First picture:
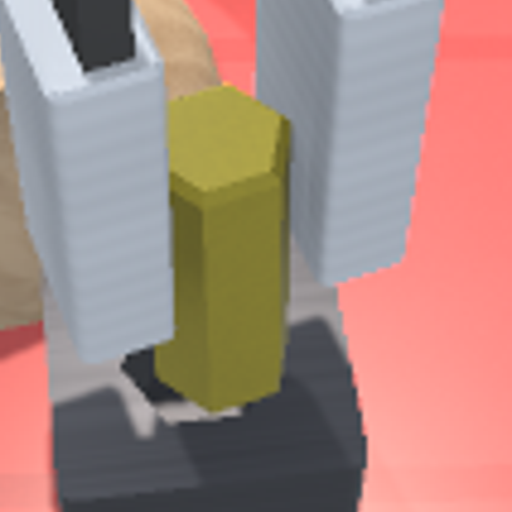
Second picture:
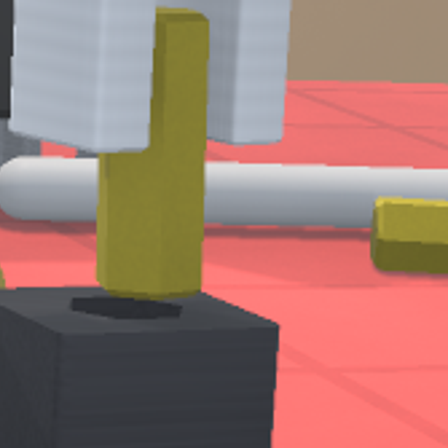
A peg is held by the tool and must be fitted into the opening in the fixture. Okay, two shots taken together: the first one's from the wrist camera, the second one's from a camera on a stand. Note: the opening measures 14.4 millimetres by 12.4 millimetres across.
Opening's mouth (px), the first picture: (199, 358)
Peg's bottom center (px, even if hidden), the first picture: (222, 359)
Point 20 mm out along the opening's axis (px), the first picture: (197, 234)
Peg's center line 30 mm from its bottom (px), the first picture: (215, 147)
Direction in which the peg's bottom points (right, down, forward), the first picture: [-0.02, 0.63, 0.78]
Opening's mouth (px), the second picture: (125, 307)
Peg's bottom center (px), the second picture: (148, 292)
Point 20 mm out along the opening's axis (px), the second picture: (135, 129)
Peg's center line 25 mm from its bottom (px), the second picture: (154, 67)
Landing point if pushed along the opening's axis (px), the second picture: (147, 309)
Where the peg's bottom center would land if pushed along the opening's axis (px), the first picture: (222, 370)

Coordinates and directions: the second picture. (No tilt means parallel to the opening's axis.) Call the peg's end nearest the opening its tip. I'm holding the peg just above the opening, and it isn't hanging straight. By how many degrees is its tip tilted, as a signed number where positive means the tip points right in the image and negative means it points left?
2°

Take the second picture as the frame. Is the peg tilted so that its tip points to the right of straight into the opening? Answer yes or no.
yes

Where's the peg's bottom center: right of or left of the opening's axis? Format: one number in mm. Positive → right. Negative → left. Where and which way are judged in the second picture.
2

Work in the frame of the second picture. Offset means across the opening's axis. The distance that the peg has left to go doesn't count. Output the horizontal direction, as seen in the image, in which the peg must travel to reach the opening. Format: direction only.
left

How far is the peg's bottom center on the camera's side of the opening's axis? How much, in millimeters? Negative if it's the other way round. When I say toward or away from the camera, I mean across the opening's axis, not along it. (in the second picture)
1

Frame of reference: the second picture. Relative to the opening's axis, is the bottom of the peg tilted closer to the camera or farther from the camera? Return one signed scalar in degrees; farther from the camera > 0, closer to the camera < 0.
-1

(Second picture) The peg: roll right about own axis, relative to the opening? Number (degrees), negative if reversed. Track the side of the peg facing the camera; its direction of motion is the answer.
14

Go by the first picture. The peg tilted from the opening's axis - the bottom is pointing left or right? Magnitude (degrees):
Right, 1°
